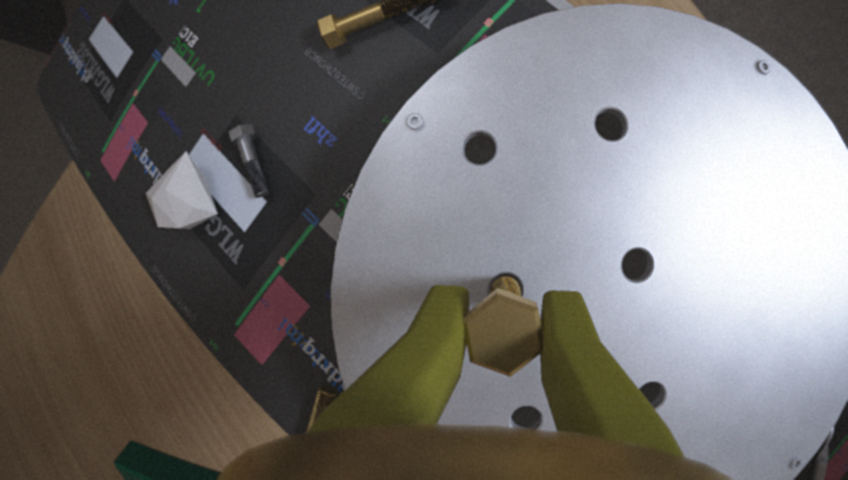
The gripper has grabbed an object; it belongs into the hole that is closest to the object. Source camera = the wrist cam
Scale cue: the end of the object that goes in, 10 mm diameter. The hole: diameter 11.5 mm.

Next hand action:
It's lined up and straight, so slide it straight in.
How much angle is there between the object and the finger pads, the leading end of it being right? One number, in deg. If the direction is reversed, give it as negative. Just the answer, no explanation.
0
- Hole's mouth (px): (505, 289)
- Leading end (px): (505, 290)
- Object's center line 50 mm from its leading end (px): (504, 322)
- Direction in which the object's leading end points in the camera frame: [0.16, -0.04, 0.99]
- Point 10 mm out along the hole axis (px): (505, 294)
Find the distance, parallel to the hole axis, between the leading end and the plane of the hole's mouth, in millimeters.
Can't tell exactly when looking along the axis: probably 0 to 4 mm. A look from the side would settle it.
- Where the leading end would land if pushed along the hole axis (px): (505, 289)
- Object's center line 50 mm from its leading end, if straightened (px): (503, 323)
